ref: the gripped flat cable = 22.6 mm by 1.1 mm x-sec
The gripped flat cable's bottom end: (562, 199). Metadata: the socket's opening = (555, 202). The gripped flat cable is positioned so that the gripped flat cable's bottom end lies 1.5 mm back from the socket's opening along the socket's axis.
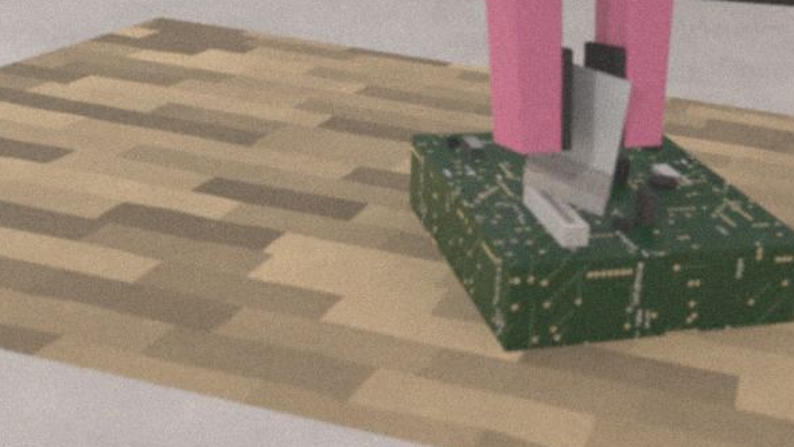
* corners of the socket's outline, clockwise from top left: (534, 185), (542, 184), (578, 222), (569, 222)
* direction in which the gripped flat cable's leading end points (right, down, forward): [-0.18, 0.91, 0.38]
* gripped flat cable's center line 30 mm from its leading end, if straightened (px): (574, 70)
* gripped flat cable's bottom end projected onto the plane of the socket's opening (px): (562, 205)
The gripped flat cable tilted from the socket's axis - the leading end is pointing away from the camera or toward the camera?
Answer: toward
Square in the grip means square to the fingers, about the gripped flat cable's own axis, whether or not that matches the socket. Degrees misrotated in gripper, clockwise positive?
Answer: -32°
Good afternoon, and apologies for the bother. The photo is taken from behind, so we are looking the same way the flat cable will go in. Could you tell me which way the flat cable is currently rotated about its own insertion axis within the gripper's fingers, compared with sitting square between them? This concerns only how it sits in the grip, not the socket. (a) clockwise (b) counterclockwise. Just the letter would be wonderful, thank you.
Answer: b
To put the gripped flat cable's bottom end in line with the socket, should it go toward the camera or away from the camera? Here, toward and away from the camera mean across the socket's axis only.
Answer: away
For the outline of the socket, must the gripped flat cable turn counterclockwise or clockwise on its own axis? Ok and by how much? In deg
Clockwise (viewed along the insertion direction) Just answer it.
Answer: clockwise, 34°
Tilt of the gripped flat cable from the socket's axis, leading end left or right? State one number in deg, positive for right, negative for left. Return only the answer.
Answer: -5
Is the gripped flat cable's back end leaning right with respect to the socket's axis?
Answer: yes
